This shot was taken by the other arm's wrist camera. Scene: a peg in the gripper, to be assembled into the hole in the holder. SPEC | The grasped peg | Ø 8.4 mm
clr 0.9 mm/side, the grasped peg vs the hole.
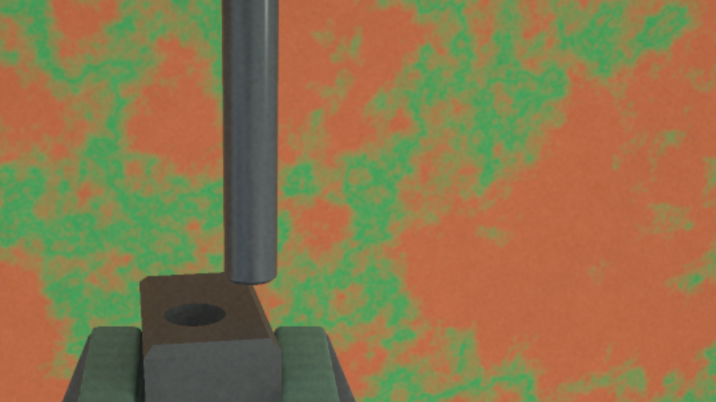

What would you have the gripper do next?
Swing the peg's tail end 3.0° toward the viewer, pivoting on its tip. Shift the peg 9 mm to the left and 2 mm away from the viewer. Then push it straight in.
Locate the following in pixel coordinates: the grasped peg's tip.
[250, 278]
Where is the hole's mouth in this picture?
[194, 314]
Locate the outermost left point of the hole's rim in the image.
[163, 314]
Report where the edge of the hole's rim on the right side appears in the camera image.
[225, 313]
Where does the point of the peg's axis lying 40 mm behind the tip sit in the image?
[250, 15]
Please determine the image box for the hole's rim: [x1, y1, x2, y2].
[163, 303, 225, 326]
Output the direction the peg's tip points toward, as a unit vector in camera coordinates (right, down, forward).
[0.02, 0.97, 0.25]
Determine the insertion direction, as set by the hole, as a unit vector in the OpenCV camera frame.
[0.04, 0.95, 0.30]
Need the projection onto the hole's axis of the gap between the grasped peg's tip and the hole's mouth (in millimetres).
7 mm
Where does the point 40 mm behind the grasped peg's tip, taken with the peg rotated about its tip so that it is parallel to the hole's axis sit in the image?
[247, 15]
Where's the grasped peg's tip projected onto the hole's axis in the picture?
[193, 275]
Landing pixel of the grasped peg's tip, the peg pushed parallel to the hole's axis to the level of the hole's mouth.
[250, 318]
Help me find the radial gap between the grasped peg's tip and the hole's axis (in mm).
9 mm
